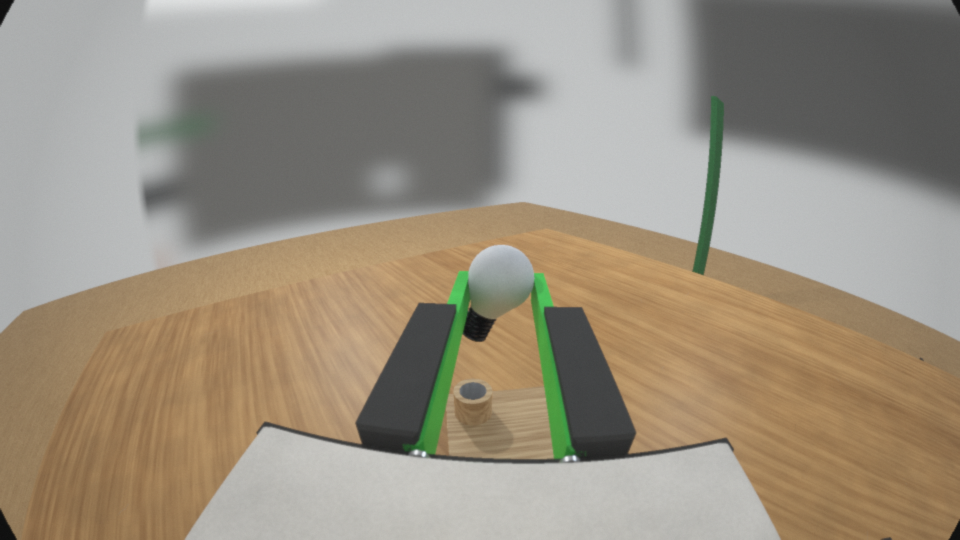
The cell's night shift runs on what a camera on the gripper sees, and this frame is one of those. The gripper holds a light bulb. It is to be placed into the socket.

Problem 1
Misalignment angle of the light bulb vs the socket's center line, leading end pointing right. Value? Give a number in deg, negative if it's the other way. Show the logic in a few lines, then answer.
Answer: Leading end at (472, 333)
50 mm back along its center line: (510, 258)
If it were straight, that would be at (471, 251)
The difference has a component of 39.4 px right
At about 1.91 px/mm, that's 39.4 / 1.91 = 20.6 mm
Its top leans asin(20.6 / 50) = 24° that way, so its leading end points left
Answer: -24
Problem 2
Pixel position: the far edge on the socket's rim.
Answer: (472, 382)
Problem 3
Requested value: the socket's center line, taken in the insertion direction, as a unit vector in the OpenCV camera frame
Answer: [0.00, 0.94, 0.35]
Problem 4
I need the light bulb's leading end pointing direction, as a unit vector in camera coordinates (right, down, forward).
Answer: [-0.42, 0.86, 0.30]
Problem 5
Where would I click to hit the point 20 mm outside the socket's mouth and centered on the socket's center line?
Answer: (472, 366)
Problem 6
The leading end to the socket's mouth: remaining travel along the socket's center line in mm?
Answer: 44.1 mm
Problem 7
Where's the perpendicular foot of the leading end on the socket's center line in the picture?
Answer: (472, 333)
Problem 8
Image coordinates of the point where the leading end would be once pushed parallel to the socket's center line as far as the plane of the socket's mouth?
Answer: (473, 390)
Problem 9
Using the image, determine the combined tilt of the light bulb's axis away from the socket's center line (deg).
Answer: 24°
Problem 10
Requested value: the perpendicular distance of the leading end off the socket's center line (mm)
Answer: 0.2 mm
